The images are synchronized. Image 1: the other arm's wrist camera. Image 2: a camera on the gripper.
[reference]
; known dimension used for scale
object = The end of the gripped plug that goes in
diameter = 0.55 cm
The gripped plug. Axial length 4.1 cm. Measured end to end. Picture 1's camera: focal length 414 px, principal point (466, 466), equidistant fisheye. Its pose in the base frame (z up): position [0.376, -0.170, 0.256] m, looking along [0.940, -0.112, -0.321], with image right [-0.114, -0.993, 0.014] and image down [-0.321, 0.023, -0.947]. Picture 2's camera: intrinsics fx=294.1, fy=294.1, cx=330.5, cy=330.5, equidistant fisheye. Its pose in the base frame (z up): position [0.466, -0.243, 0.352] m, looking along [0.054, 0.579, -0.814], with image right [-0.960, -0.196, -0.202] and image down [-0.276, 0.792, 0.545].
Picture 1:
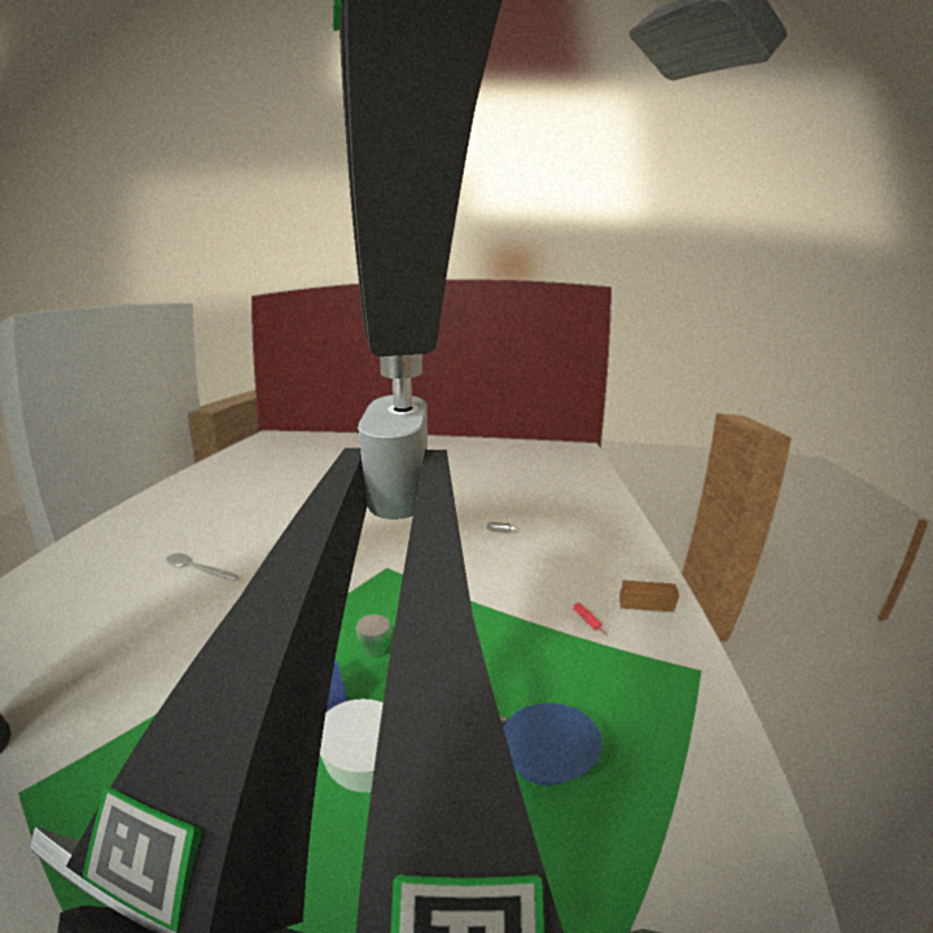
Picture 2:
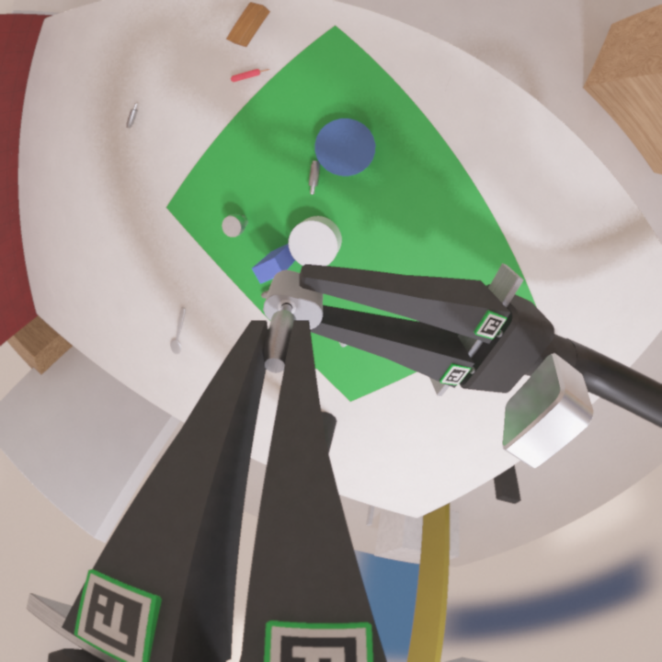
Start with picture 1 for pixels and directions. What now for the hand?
It's lined up and straight, so push it straight in.
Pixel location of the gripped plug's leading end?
(402, 407)
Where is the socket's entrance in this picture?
(403, 408)
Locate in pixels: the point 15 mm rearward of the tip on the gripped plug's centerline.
(401, 358)
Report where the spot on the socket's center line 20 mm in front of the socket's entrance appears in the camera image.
(401, 343)
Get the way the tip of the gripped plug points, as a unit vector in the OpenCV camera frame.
[-0.03, 0.86, 0.52]
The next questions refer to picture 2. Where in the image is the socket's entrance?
(286, 307)
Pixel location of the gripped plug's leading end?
(286, 308)
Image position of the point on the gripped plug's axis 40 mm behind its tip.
(275, 364)
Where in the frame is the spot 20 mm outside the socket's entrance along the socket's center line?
(281, 331)
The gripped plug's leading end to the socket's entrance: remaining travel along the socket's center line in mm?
0.5 mm
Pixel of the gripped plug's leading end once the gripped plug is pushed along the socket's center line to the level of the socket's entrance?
(286, 307)
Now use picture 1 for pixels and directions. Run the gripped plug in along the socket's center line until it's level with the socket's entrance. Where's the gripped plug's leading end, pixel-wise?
(402, 408)
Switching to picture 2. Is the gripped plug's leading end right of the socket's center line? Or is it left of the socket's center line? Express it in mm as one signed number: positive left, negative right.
0.0
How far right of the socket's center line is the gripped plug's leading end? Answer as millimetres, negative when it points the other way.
0.0
